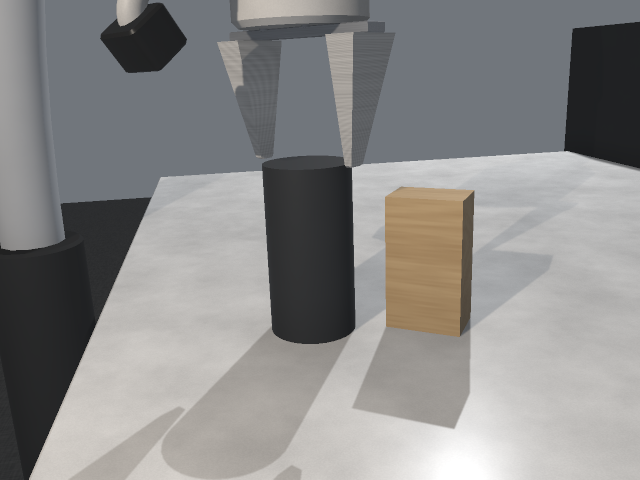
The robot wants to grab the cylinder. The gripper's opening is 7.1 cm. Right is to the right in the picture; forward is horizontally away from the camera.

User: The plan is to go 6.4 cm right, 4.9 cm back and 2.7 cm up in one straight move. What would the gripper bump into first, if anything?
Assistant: Nothing
